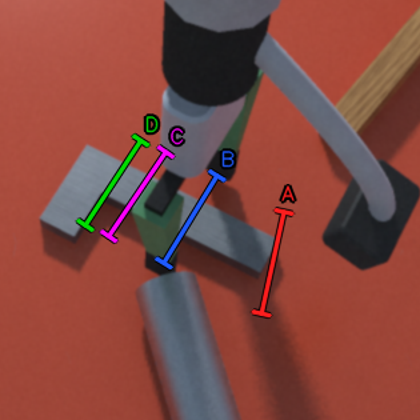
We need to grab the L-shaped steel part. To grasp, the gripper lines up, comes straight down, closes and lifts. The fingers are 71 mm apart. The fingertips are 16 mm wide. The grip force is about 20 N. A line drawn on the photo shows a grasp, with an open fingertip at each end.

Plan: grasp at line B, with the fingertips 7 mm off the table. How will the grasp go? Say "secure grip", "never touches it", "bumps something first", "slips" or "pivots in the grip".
secure grip
